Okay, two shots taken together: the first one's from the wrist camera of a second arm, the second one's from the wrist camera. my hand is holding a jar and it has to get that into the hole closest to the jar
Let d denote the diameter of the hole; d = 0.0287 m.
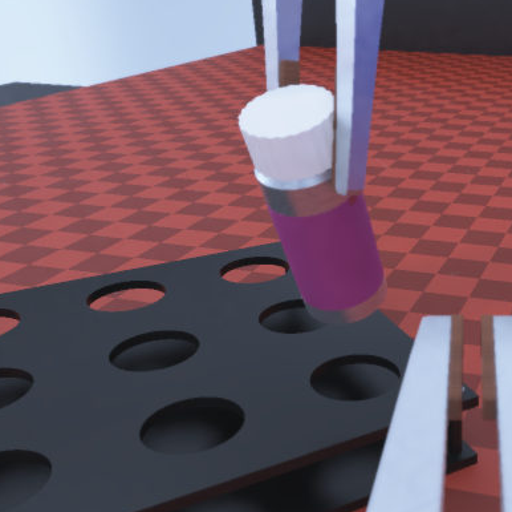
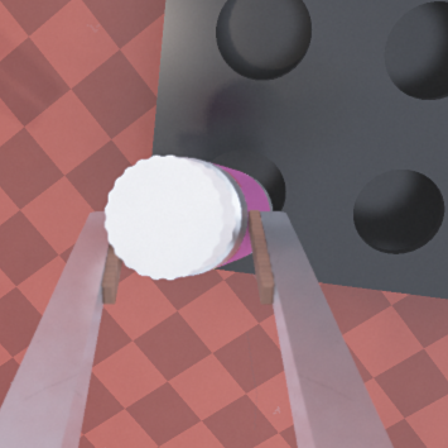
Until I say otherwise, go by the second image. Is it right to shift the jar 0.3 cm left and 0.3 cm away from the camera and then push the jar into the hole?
No. That move goes the wrong way. Tilt the jar's tail end 11° right and 18° away from the camera, pivoting on its leading end. Move the jar 0.3 cm right and 0.3 cm away from the camera. Then guide it straight in.
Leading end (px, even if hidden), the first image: [347, 298]
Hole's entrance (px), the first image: [355, 376]
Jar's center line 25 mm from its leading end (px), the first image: [327, 234]
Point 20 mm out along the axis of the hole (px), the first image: [352, 320]
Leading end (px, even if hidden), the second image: [230, 214]
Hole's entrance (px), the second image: [241, 193]
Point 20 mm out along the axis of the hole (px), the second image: [241, 213]
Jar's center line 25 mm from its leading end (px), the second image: [209, 215]
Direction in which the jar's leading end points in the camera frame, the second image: [0.26, 0.01, 0.97]
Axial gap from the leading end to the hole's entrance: 2.9 cm
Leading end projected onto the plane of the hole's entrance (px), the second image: [231, 184]
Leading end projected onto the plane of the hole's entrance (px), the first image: [353, 383]
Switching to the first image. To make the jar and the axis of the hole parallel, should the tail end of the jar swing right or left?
Right
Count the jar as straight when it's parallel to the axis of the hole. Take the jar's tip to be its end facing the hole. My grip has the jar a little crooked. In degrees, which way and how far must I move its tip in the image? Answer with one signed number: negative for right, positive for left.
10°
